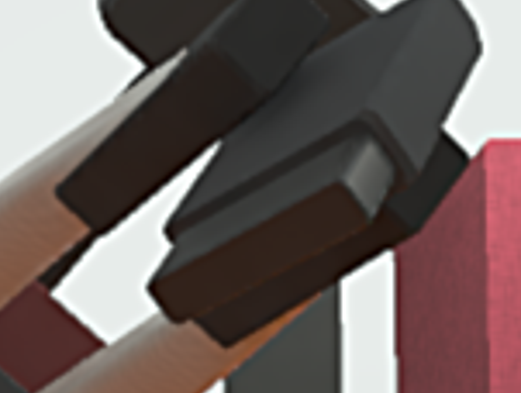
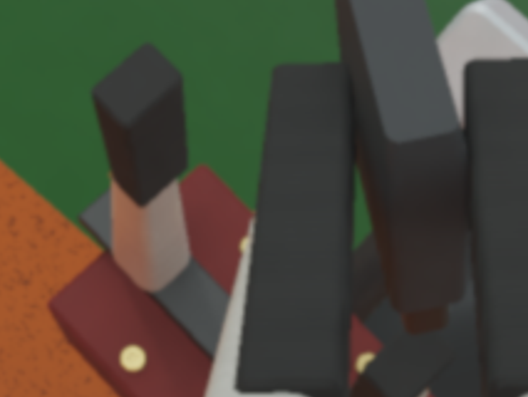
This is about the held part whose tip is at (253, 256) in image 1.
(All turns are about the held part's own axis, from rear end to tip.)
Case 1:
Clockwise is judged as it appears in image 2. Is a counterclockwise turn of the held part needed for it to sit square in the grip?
no
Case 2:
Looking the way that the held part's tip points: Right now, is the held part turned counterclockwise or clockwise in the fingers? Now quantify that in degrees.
12 deg counterclockwise
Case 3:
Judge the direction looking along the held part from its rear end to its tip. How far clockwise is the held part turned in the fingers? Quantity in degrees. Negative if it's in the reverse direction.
-12
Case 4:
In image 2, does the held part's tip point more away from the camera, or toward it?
away
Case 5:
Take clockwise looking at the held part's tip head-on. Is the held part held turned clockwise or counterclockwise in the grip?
clockwise
